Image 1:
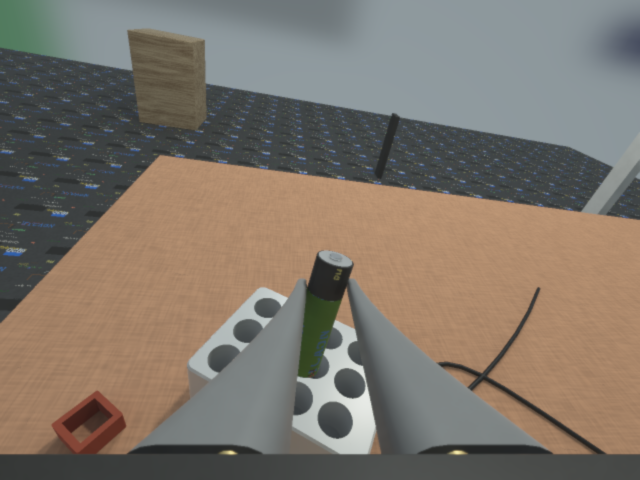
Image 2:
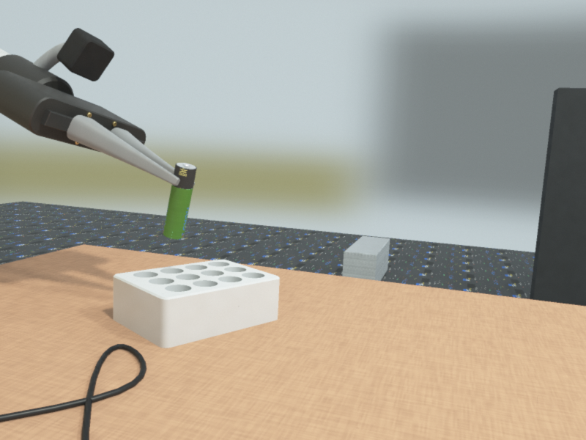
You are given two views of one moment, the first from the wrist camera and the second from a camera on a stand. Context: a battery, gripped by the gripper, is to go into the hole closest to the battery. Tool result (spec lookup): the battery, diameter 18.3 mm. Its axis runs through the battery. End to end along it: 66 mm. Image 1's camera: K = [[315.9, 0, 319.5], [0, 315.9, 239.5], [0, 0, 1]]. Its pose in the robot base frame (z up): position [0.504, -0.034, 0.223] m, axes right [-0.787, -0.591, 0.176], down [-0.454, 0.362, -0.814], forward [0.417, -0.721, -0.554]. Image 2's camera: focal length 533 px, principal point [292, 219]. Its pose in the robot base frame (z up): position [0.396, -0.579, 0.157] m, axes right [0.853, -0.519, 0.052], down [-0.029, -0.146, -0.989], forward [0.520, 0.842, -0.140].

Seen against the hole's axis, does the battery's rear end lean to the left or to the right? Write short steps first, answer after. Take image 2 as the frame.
Lower end at [173, 235]
50 mm back along its center line: [183, 182]
If it were straight, that would be at [174, 179]
The difference has a component of 8.7 px to the right
At about 1.18 px/mm, that's 8.7 / 1.18 = 7.4 mm
Its rear end leans asin(7.4 / 50) = 9° that way, so its lower end points to the left
Answer: right

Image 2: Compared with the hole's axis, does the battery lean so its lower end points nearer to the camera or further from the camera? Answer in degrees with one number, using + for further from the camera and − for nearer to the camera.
13

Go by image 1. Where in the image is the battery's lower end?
[301, 365]

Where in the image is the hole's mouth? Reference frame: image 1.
[295, 397]

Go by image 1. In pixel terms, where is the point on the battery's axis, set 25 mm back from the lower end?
[313, 327]

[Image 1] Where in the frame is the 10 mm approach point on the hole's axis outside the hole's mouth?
[298, 388]

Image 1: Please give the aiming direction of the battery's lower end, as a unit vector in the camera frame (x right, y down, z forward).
[-0.26, 0.91, 0.32]

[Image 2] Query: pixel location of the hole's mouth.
[171, 270]

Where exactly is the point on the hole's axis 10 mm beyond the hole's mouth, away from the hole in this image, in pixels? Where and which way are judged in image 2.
[172, 259]

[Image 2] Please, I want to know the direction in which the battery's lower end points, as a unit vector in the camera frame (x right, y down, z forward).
[-0.24, 0.92, 0.31]

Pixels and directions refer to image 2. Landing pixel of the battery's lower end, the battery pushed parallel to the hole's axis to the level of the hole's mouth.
[172, 270]

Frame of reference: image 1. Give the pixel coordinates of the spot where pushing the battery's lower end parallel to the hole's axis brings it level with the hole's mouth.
[294, 397]
